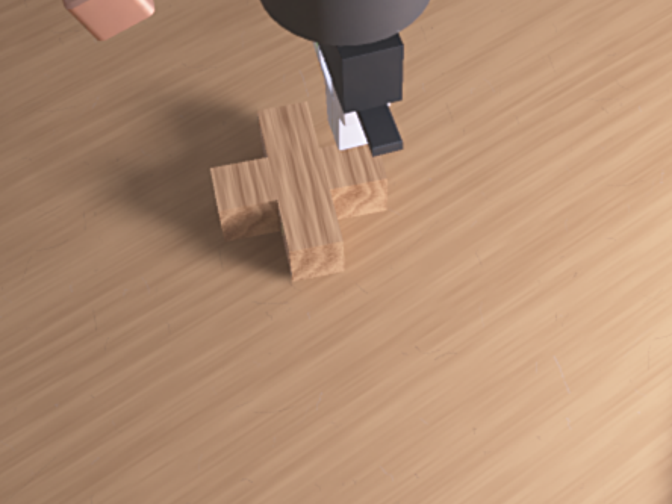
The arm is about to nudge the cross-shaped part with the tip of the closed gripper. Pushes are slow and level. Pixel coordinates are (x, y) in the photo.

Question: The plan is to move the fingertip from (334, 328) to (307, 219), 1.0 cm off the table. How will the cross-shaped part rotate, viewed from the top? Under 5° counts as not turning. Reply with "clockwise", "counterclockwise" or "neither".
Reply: neither
